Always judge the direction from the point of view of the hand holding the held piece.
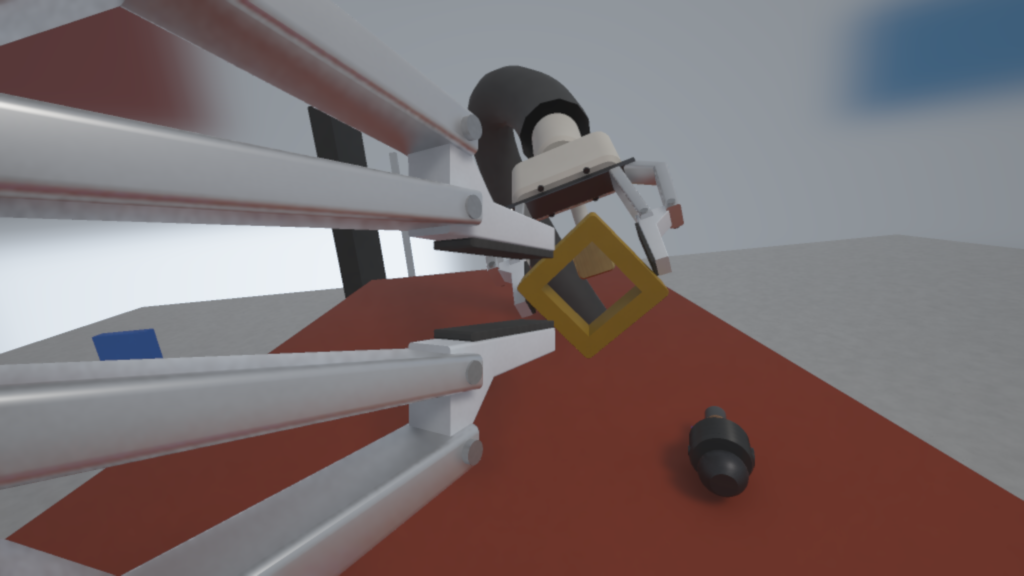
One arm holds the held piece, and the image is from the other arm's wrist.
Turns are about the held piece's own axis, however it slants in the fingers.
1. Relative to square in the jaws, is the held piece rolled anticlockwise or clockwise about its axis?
Clockwise
